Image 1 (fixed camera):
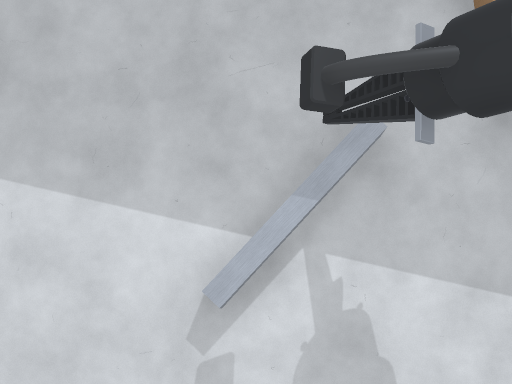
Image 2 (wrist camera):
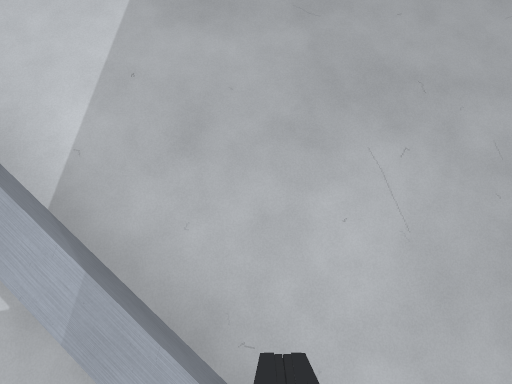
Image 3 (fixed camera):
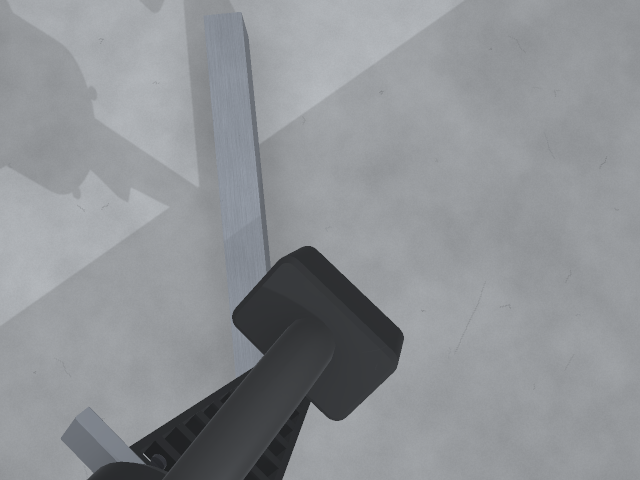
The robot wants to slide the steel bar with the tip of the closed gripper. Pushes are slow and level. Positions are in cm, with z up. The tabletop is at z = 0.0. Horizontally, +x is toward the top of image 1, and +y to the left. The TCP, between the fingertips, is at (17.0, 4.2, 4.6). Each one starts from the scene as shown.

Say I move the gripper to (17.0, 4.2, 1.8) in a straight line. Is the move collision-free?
Yes

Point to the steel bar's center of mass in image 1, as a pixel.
(295, 209)

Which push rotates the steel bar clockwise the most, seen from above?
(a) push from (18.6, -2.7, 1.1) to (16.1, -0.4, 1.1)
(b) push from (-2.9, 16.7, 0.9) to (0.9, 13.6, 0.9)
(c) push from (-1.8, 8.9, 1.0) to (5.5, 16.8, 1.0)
(c)

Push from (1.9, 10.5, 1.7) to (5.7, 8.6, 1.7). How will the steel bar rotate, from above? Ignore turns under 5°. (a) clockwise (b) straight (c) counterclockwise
b
